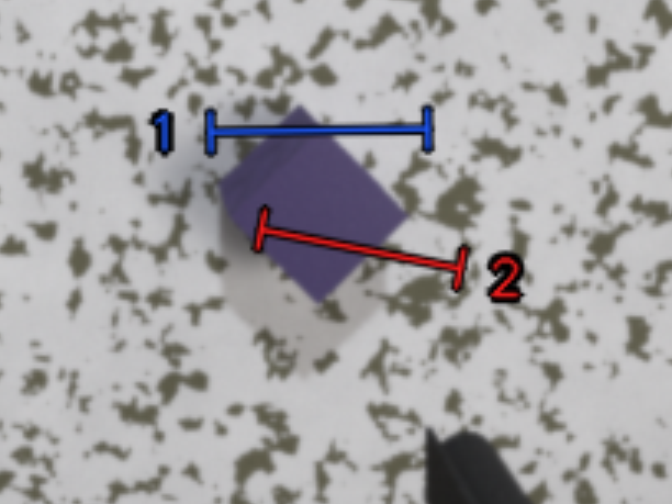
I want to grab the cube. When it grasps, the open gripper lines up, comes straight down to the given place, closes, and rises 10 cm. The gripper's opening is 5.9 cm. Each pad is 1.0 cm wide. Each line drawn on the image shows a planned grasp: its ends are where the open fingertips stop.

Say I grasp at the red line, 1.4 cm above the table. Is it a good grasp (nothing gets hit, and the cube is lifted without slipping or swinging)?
No
